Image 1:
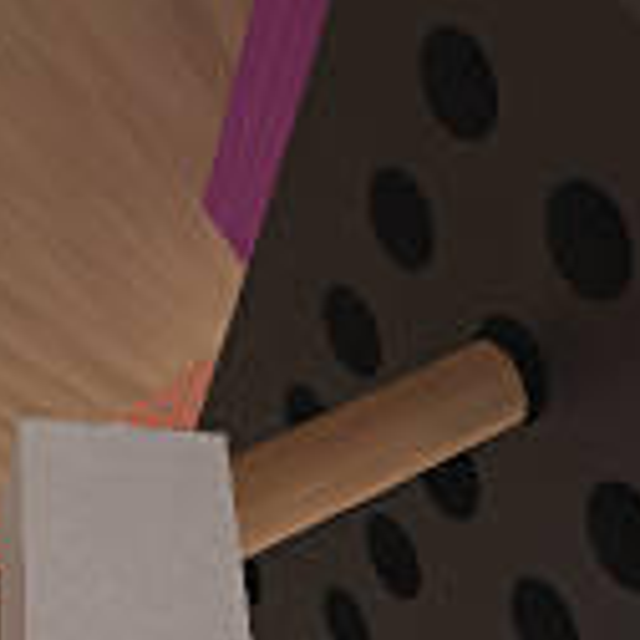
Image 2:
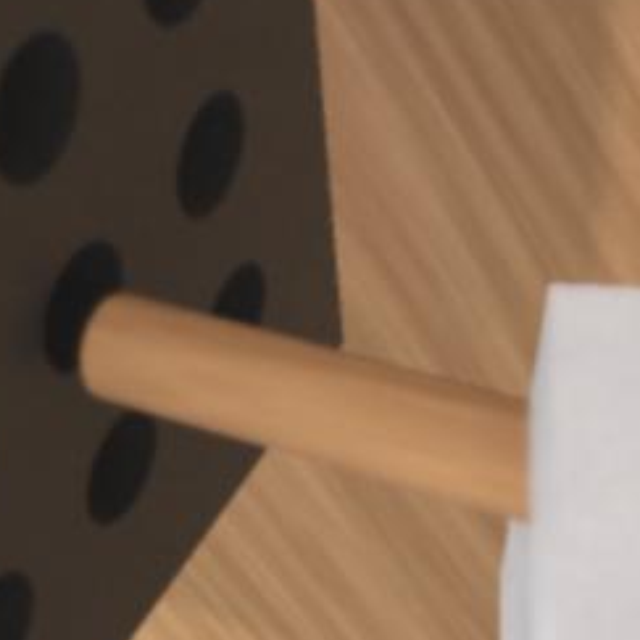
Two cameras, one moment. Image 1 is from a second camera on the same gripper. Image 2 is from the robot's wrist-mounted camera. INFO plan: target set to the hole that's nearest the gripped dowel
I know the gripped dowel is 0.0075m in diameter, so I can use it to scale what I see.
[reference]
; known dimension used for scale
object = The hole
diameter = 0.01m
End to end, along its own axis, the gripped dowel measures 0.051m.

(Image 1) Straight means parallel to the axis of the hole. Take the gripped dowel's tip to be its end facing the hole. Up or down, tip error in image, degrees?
Up 3°
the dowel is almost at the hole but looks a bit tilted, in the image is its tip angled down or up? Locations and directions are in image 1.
its tip is angled up.
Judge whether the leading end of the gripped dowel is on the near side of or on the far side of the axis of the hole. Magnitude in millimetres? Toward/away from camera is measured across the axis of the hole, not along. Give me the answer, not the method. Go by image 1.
1.7 mm to the near side
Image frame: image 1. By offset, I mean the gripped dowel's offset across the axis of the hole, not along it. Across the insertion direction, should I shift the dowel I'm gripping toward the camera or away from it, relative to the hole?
I should shift it away from the camera.
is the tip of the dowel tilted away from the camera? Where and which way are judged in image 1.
no
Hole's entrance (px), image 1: (511, 369)
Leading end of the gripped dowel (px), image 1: (498, 382)
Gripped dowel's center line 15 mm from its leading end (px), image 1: (355, 451)
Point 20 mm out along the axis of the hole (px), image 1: (328, 443)
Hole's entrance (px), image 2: (84, 307)
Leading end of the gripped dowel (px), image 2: (114, 346)
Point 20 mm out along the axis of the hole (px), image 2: (329, 397)
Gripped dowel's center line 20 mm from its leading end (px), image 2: (358, 414)
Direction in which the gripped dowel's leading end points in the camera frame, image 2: [-0.86, -0.27, 0.43]
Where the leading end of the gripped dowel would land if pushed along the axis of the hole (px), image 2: (77, 332)
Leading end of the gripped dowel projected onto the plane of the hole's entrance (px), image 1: (524, 371)
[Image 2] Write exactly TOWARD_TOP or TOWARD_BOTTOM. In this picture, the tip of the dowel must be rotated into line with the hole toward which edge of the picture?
TOWARD_TOP
